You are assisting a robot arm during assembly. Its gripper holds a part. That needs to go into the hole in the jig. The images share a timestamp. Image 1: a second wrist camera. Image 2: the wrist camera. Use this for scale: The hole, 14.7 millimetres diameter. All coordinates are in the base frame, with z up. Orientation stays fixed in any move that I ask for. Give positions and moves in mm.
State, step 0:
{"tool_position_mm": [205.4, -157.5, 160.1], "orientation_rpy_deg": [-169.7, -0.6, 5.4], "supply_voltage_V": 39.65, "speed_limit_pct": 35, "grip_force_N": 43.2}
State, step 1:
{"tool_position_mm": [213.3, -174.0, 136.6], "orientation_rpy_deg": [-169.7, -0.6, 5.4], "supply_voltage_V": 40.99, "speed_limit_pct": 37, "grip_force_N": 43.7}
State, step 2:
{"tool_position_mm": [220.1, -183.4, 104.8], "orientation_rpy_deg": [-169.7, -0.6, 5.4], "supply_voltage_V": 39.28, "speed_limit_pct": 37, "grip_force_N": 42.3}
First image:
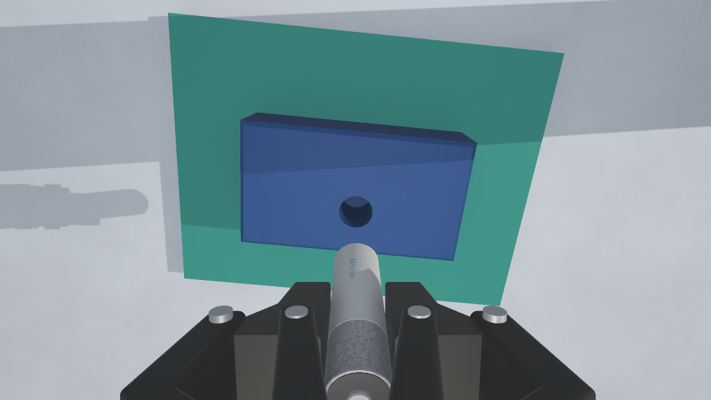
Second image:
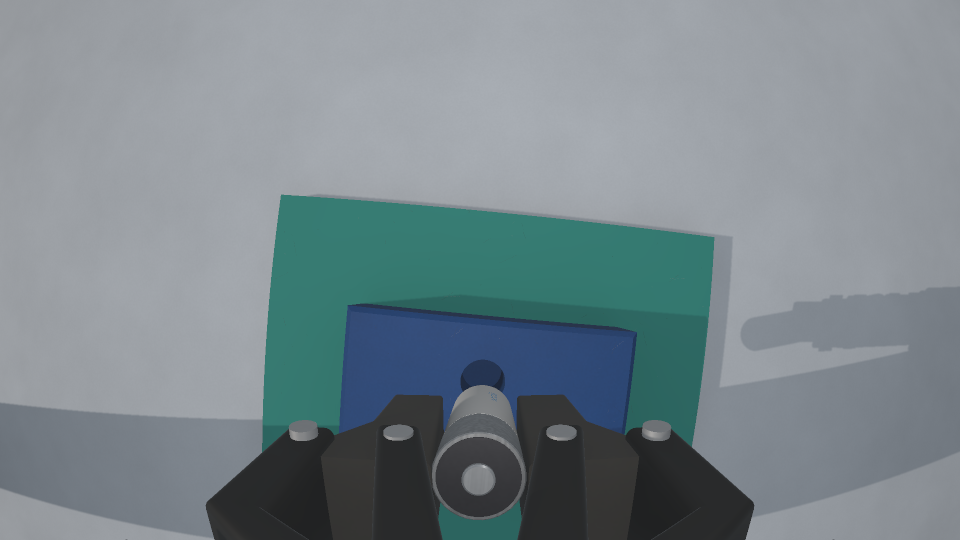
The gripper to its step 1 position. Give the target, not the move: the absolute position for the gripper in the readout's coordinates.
[213.3, -174.0, 136.6]
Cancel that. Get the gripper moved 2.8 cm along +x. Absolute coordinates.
[248.1, -183.4, 104.8]
